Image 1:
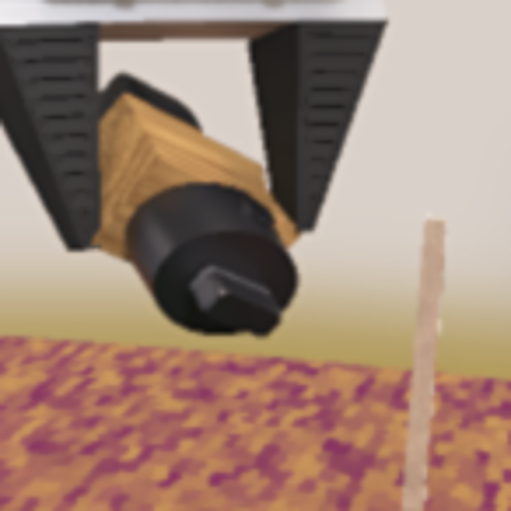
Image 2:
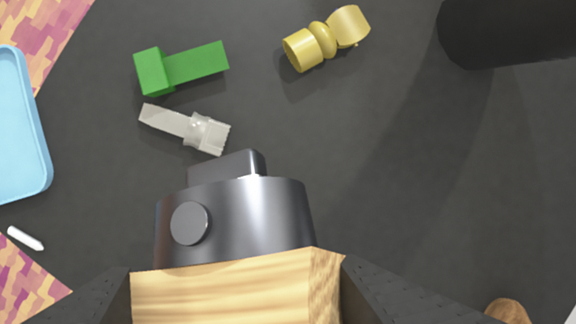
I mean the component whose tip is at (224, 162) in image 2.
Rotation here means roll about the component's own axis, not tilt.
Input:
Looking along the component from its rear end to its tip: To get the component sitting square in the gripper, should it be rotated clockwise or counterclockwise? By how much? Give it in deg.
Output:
Clockwise, 30 degrees
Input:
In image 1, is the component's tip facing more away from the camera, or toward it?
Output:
Toward
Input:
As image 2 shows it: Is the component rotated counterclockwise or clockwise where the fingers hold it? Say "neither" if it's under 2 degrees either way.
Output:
Counterclockwise
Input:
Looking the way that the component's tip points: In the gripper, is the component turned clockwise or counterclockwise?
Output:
Counterclockwise
